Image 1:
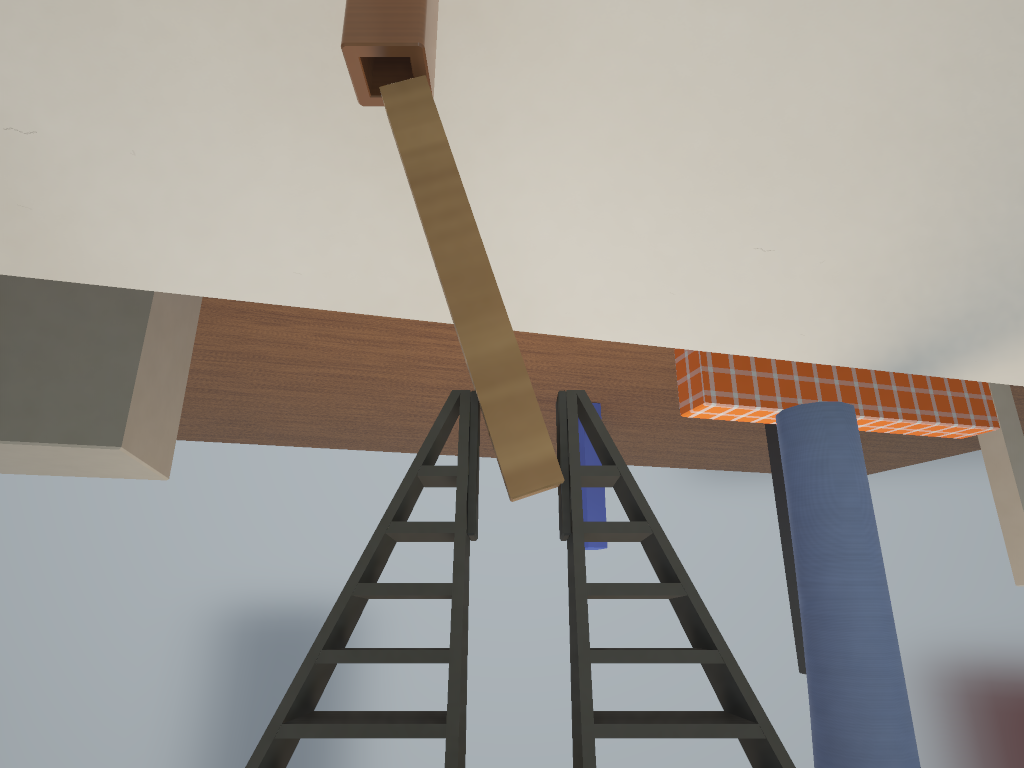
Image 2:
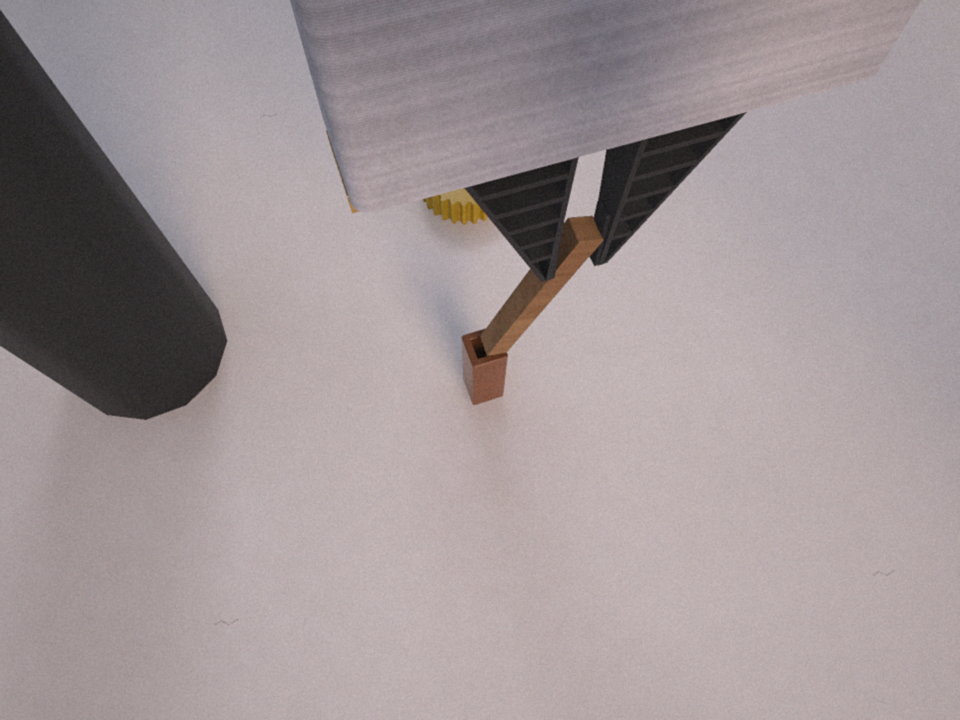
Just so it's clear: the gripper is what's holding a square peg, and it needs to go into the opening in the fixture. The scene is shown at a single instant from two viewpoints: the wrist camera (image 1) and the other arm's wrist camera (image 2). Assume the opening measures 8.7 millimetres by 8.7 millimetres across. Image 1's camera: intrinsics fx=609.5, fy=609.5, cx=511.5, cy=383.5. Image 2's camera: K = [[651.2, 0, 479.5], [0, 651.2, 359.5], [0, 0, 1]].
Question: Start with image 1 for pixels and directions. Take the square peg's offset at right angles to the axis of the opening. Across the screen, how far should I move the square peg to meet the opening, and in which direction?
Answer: 3.1 mm to the left

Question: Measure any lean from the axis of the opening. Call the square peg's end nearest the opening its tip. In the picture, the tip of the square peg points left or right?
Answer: left

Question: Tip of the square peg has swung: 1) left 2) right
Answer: 1

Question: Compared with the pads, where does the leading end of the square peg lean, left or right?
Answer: Left

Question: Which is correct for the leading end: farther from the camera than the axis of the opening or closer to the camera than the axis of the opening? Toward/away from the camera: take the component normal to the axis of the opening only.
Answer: Farther

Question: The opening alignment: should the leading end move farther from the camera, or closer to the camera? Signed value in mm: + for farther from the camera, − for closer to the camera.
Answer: -1.0

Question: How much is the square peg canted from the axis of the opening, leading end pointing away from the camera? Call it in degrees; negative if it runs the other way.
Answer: -1
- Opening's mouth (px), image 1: (389, 78)
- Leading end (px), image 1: (405, 96)
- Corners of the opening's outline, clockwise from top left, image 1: (359, 58), (409, 58), (416, 96), (370, 96)
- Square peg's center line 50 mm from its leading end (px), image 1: (487, 343)
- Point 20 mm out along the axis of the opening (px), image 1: (381, 169)
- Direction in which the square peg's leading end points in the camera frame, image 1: [-0.31, -0.92, 0.23]
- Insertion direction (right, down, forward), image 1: [0.00, -0.95, 0.32]
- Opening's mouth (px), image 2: (484, 345)
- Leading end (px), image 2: (493, 344)
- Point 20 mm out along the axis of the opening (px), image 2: (485, 321)
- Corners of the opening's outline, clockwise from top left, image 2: (470, 339), (491, 333), (499, 352), (477, 358)
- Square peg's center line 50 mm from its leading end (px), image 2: (548, 275)
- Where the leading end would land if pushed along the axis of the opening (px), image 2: (493, 347)
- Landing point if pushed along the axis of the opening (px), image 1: (406, 85)

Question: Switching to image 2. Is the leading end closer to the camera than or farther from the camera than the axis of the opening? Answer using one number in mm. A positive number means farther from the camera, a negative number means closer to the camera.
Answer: -0.5

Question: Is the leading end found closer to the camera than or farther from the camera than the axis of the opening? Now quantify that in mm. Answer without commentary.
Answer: Closer, 0.5 mm
